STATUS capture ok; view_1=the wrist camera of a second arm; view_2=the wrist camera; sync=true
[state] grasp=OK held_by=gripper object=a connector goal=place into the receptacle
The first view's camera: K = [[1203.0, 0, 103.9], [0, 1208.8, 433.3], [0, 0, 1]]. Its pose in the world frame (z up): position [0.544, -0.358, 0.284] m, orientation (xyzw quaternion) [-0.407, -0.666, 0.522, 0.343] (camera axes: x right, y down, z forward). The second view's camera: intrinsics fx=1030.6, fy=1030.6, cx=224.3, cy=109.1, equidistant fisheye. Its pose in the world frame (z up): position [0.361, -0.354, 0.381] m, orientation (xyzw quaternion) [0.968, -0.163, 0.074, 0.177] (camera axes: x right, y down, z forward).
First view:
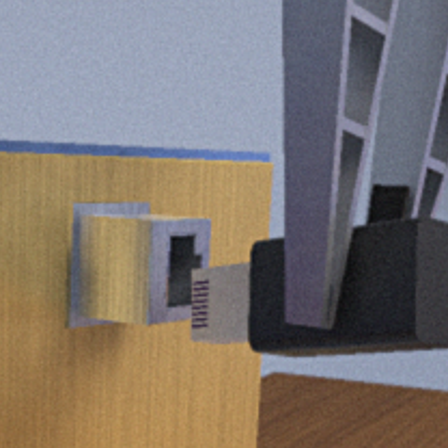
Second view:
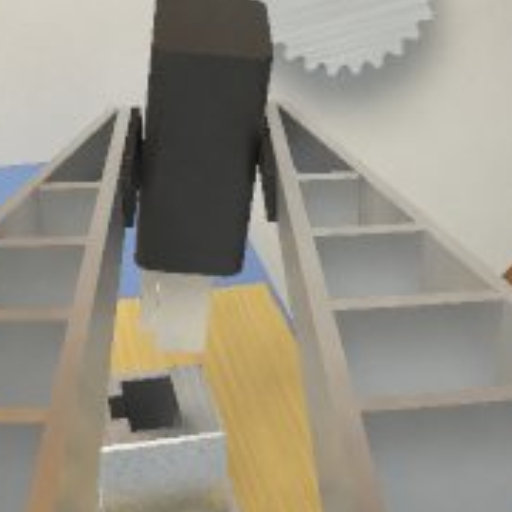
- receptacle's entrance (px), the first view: x=181, y=271
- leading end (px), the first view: x=203, y=307
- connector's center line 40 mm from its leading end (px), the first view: x=413, y=286
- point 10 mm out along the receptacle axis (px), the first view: x=228, y=276
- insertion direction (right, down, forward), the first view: [-0.75, -0.17, 0.64]
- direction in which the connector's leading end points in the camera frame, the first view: [-0.68, 0.00, 0.74]
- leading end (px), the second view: x=178, y=325
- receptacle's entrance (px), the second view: x=151, y=403
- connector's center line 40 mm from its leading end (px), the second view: x=207, y=59
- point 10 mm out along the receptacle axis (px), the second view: x=146, y=341
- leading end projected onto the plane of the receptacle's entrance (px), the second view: x=181, y=378
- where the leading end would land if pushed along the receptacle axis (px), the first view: x=161, y=302
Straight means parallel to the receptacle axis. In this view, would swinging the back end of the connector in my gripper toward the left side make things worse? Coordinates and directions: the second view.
No
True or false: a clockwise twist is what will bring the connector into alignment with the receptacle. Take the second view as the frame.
False
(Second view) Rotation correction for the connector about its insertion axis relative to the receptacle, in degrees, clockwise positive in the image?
-10
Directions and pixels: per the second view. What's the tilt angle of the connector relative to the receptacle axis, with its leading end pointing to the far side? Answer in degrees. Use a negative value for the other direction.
+10
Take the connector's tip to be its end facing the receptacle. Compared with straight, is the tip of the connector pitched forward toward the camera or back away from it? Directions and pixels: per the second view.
The tip is pitched back away from the camera.
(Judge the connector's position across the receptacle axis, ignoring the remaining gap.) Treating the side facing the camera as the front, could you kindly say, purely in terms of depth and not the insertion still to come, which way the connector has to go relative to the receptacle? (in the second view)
Toward the front
